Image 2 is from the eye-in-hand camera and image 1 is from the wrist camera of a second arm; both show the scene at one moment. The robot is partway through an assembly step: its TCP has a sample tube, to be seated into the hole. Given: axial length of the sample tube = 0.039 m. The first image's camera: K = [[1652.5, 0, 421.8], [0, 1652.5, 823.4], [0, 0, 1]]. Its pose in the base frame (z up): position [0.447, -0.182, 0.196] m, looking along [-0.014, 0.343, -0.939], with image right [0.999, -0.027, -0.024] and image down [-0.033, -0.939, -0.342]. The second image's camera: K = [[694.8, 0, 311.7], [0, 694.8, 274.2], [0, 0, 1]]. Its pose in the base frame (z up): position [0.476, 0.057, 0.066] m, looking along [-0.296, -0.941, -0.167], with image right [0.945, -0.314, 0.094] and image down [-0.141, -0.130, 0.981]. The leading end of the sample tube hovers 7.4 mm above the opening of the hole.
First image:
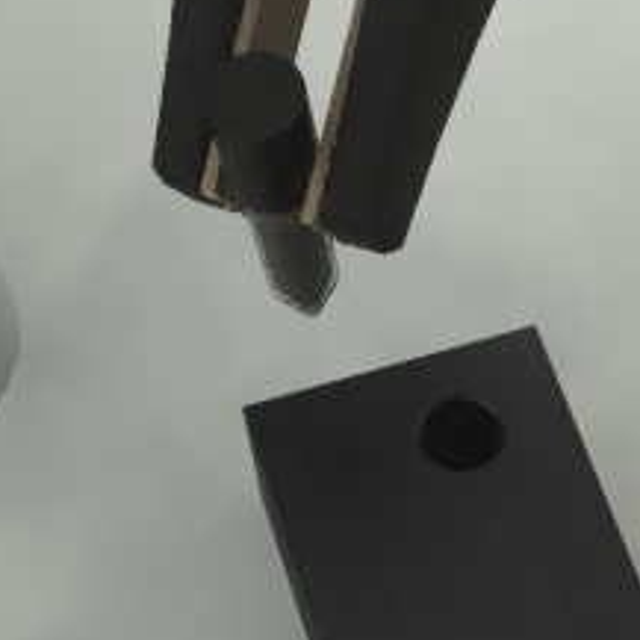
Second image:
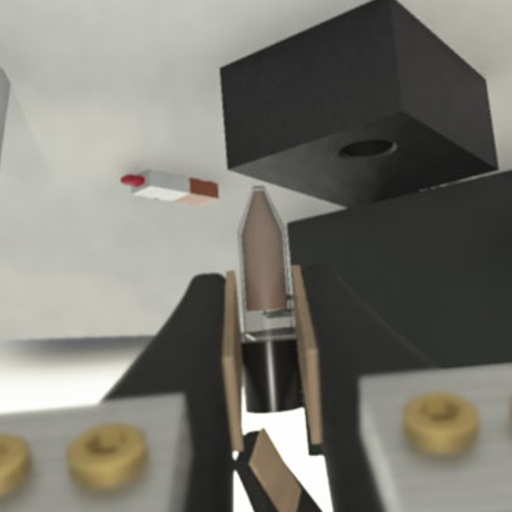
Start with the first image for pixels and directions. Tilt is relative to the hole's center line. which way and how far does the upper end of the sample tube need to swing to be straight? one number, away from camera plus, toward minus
+6°
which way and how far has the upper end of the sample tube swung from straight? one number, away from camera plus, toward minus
-6°
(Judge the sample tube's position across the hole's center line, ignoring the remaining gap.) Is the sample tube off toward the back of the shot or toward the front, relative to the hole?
Toward the back
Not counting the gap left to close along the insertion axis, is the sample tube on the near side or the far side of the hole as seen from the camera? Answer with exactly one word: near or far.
far
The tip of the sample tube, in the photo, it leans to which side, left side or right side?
right
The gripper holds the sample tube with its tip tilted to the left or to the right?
The tip is tilted to the right.
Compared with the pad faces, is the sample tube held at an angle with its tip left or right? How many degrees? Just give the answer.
1 deg right
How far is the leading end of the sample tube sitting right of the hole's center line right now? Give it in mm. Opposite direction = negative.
-17.0
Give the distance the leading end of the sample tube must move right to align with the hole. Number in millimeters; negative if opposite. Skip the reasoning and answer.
17.0
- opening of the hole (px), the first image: (460, 432)
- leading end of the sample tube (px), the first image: (312, 309)
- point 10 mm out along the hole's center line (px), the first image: (460, 384)
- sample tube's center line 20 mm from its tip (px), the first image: (286, 212)
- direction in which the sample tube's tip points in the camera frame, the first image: [0.08, 0.23, 0.97]
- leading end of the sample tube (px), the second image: (258, 186)
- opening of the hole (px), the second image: (367, 150)
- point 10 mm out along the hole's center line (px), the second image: (373, 201)
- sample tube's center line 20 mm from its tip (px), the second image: (266, 299)
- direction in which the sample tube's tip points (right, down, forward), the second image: [-0.07, -1.00, 0.04]
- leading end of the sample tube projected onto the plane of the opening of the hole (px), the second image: (254, 147)
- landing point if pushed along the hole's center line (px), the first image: (317, 346)
